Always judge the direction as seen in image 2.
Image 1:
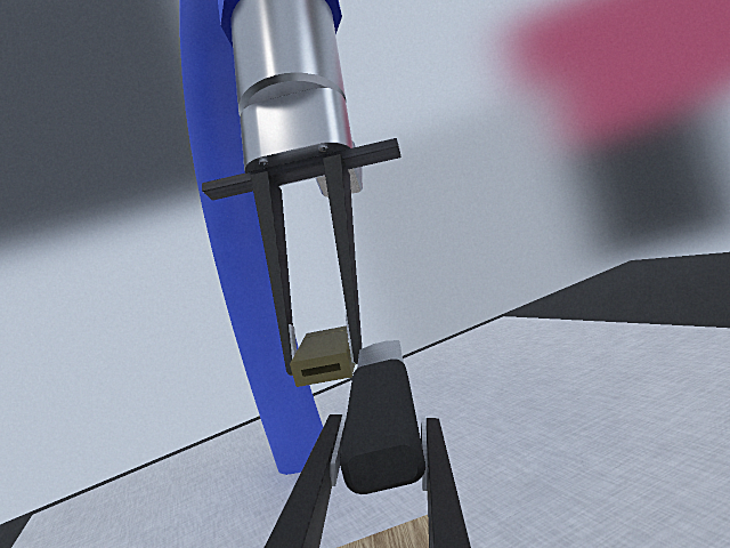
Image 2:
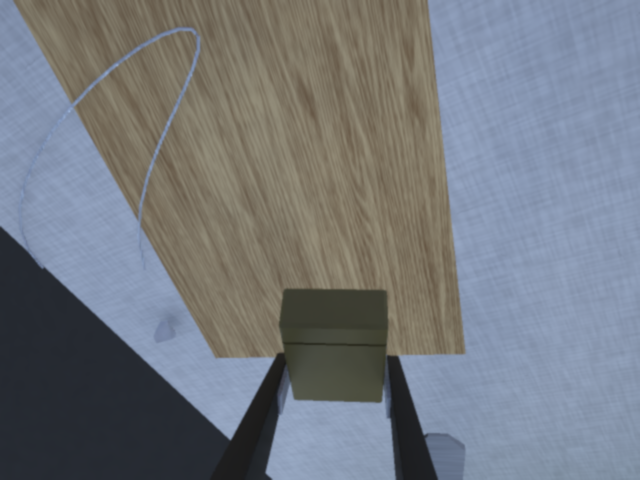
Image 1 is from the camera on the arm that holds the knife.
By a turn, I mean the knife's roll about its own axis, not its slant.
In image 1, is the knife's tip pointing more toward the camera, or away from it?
Away
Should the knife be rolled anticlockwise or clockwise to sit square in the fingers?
Anticlockwise
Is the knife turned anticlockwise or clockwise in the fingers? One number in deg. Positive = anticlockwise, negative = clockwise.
-15
